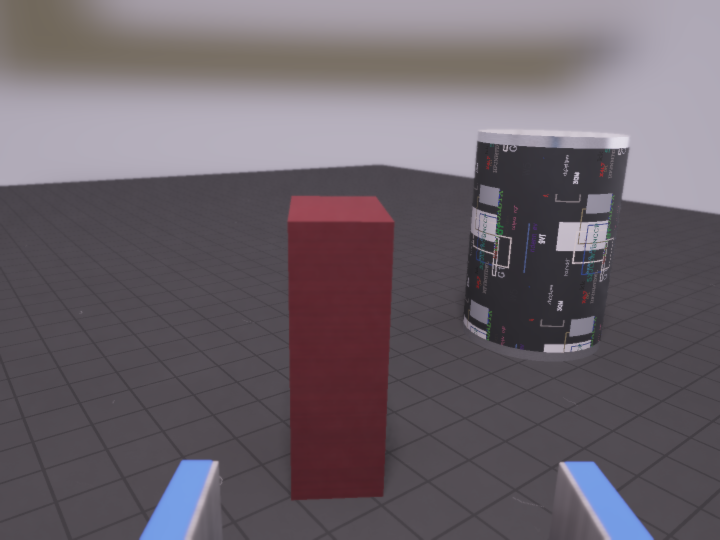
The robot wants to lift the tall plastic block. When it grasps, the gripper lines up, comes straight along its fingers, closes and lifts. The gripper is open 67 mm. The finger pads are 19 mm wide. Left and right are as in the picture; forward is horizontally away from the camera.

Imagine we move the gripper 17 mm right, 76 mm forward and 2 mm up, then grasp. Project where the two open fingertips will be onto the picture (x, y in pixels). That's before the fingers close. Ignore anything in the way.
(326, 342) and (529, 344)

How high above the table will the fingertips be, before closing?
47 mm

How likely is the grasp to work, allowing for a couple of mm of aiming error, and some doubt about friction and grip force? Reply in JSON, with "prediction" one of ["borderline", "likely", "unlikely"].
{"prediction": "unlikely"}

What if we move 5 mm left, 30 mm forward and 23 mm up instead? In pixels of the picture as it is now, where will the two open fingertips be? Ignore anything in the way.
(224, 335) and (502, 338)
